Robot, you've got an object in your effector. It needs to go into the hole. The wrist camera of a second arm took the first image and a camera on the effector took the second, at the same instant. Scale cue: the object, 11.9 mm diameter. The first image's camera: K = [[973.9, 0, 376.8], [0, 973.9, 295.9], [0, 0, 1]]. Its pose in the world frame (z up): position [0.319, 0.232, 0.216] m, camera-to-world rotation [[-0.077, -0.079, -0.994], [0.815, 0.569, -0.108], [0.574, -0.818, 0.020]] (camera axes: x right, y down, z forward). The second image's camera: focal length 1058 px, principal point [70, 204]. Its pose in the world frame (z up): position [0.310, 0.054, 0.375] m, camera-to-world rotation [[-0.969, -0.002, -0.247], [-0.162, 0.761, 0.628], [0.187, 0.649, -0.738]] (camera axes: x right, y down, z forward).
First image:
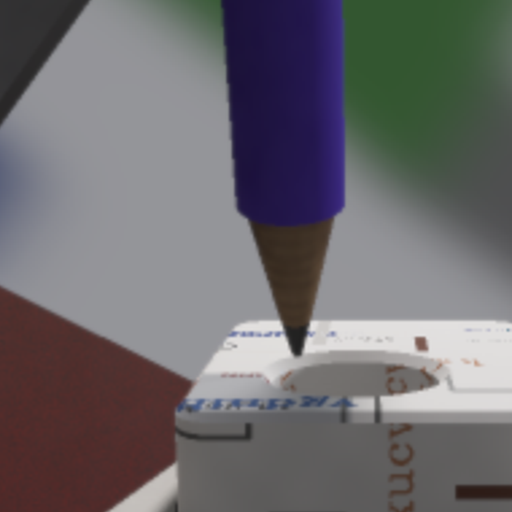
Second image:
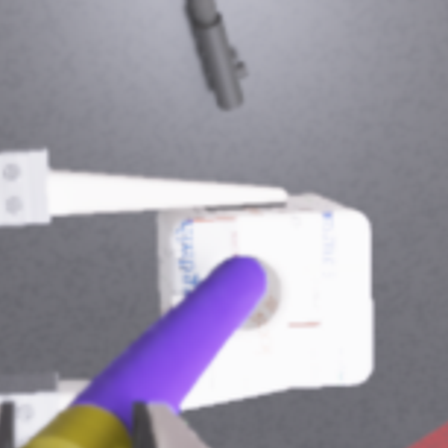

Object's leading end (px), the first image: [297, 354]
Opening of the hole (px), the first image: [356, 371]
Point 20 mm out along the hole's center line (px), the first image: [355, 198]
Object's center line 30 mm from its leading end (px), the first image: [286, 107]
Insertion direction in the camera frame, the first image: [0.00, 0.98, 0.17]
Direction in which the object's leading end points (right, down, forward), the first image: [0.00, 0.88, 0.48]
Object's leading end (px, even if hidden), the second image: [253, 265]
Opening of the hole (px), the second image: [243, 293]
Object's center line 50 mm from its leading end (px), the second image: [213, 310]
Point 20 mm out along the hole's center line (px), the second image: [257, 311]
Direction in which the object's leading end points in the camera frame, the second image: [0.32, -0.12, 0.94]
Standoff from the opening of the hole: 1.4 mm
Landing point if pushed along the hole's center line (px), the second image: [252, 264]
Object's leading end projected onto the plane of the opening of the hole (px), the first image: [297, 366]
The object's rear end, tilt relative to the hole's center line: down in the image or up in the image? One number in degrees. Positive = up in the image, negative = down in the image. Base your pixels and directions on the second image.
-1
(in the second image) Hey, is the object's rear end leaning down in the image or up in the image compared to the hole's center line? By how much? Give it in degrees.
Down, 1°
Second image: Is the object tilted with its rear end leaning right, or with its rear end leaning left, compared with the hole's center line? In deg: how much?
Left, 18°
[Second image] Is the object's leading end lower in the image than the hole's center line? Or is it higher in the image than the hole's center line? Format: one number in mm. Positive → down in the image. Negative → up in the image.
-7.1
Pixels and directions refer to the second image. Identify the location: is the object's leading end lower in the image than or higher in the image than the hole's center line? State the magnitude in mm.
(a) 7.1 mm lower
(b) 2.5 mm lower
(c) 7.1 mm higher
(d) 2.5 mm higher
c
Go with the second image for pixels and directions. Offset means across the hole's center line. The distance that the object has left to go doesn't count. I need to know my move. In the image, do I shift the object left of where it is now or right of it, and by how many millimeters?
Left of it, 2.1 mm
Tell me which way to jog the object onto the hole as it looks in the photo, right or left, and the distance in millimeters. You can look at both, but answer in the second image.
Left, 2.1 millimeters
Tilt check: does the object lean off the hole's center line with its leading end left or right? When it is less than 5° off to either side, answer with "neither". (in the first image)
neither
